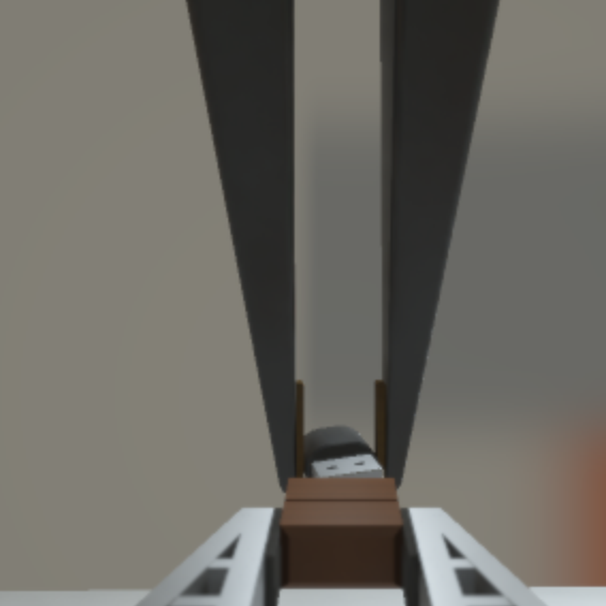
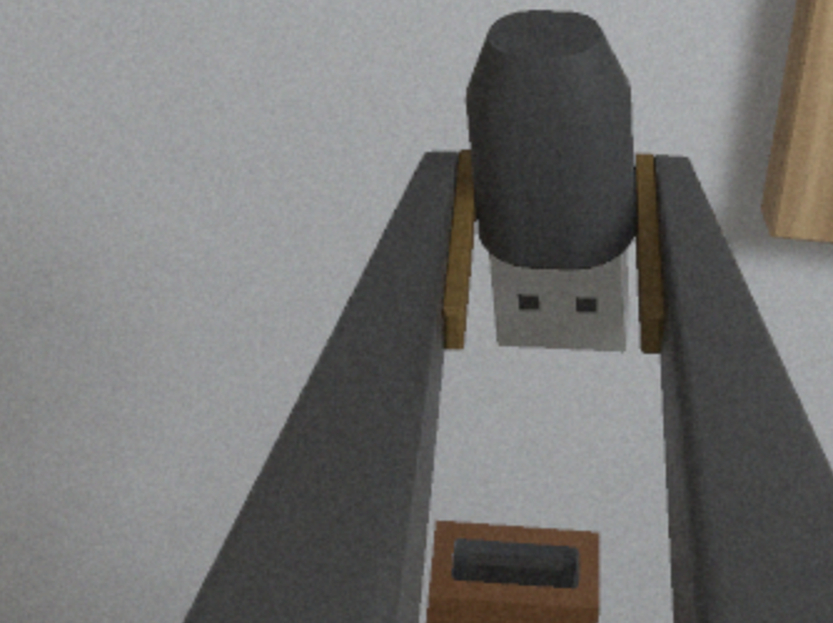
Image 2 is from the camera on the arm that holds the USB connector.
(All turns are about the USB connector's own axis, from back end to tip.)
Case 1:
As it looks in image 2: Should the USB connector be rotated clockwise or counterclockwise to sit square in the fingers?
Counterclockwise

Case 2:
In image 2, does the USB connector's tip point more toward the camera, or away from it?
Away

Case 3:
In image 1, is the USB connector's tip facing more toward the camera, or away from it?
Toward
